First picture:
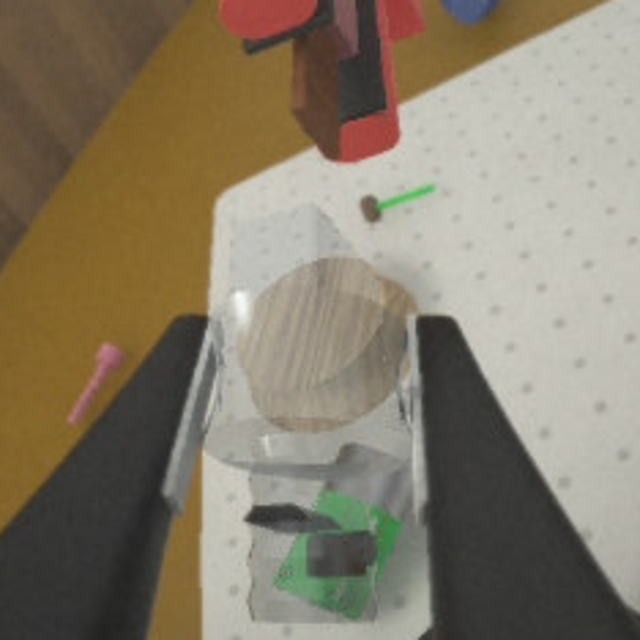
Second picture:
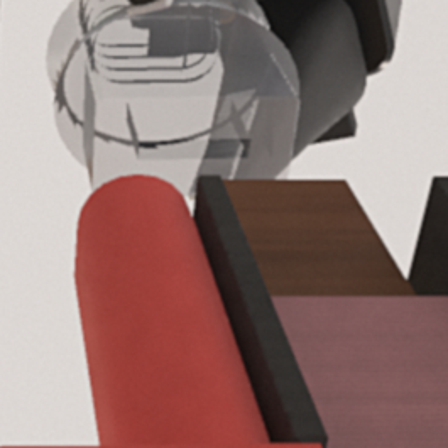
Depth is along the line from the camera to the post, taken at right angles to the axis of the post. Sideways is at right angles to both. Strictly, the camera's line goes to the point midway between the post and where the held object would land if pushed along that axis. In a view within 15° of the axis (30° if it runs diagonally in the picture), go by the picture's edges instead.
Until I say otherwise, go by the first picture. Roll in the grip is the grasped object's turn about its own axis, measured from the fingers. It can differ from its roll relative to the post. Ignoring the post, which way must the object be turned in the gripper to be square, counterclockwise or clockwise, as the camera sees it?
It must be turned clockwise in the gripper.
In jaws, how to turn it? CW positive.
+21°
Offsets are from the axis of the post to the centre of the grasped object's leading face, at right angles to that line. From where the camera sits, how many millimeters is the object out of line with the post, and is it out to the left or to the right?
1.0 mm, to the left
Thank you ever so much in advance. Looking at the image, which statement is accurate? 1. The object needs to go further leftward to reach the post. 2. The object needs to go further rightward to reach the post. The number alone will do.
2
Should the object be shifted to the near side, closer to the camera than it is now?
Yes
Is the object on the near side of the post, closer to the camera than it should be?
No
